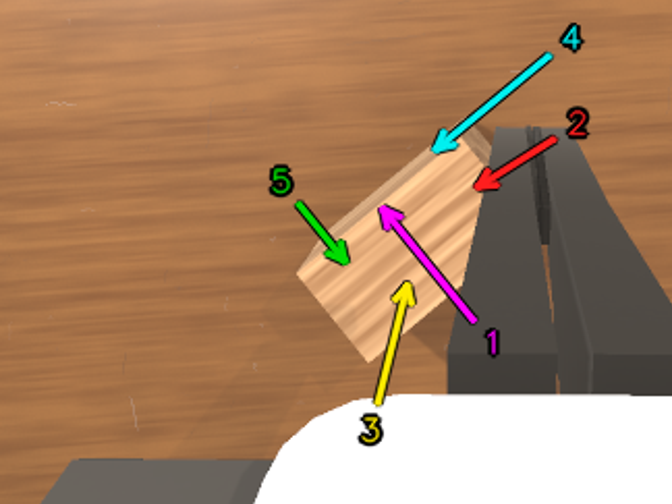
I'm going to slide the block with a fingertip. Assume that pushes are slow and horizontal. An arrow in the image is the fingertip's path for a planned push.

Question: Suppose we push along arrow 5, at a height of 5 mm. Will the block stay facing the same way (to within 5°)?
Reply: No

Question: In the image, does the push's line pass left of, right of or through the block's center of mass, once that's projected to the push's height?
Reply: Left of it

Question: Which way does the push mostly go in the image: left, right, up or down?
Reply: down

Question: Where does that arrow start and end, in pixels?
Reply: From (299, 204) to (344, 260)
